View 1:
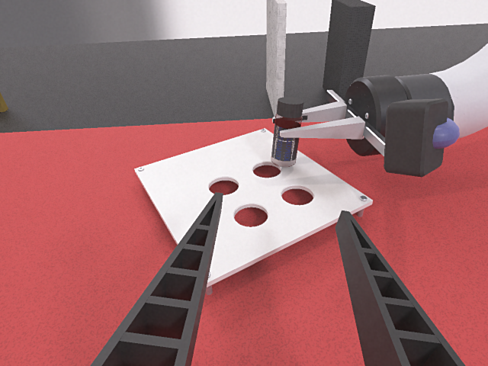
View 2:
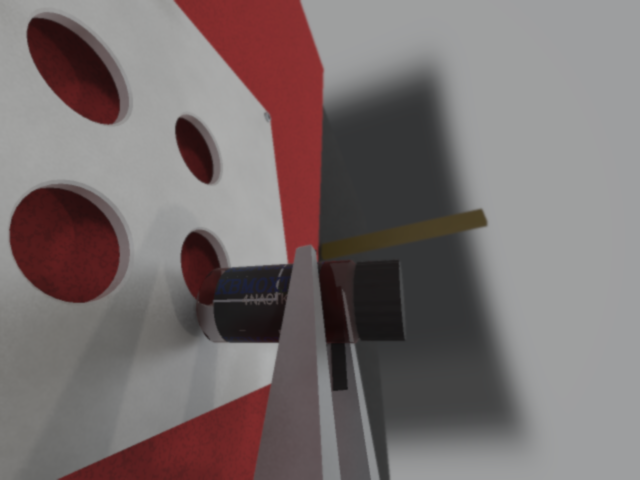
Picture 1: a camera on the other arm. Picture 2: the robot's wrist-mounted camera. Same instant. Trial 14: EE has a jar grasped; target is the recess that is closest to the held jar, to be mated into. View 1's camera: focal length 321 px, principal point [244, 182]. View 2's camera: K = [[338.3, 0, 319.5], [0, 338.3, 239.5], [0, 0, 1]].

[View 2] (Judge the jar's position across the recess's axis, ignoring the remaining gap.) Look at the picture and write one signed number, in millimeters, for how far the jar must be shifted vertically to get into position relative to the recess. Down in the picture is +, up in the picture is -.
-13.3 mm
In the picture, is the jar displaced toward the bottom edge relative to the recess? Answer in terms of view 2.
Yes
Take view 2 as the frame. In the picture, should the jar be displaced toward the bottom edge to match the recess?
No
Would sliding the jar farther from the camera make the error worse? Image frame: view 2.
No
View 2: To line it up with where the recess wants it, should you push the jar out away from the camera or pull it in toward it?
Push out
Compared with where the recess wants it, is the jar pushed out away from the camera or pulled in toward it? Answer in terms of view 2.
Pulled in
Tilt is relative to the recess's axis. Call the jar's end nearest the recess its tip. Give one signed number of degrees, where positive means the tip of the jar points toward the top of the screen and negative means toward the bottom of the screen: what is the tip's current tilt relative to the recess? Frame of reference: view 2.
8
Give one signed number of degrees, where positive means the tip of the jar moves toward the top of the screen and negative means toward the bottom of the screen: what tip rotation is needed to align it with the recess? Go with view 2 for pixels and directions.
-8
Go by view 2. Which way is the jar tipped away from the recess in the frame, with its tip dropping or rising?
rising
